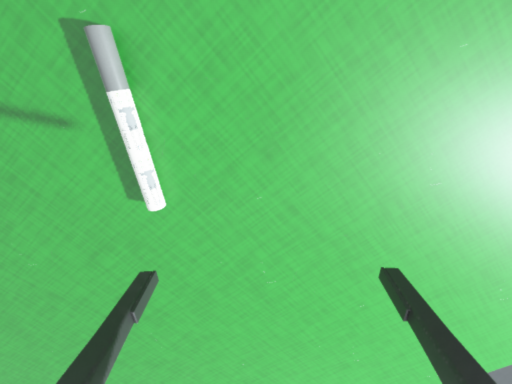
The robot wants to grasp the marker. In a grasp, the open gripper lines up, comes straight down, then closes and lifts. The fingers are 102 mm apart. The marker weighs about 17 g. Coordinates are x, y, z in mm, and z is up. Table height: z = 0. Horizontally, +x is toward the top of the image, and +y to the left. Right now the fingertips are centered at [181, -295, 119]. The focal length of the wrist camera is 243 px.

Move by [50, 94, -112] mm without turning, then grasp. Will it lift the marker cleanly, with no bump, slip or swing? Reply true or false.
true

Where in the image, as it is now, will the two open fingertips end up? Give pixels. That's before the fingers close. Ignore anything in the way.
[83, 122] and [209, 117]

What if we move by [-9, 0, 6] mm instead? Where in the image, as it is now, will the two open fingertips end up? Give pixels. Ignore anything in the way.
[156, 300] and [380, 298]

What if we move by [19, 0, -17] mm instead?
[164, 221] and [372, 216]
